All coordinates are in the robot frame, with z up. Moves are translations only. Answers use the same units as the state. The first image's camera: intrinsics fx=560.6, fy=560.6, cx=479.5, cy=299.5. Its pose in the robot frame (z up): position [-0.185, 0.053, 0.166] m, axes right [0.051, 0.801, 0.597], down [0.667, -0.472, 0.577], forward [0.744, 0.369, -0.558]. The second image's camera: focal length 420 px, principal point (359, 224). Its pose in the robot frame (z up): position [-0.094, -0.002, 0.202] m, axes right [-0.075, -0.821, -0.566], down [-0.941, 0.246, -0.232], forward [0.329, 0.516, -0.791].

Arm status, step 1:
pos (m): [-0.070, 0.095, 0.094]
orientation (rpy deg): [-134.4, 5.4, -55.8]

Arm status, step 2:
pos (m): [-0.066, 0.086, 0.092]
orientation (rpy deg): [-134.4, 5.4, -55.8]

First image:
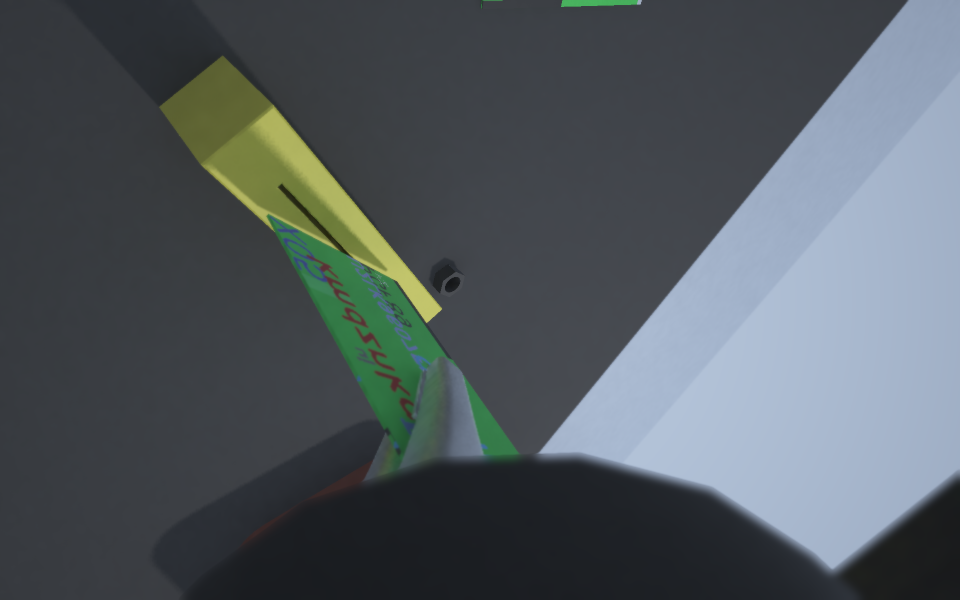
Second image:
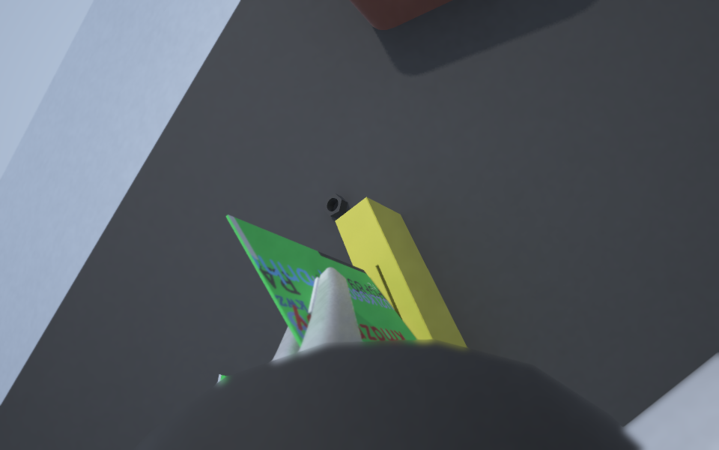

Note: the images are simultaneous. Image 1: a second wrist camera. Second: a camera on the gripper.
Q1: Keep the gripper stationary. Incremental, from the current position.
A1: [0.000, 0.000, 0.000]

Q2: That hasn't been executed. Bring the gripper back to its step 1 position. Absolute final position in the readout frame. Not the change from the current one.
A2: [-0.070, 0.095, 0.094]
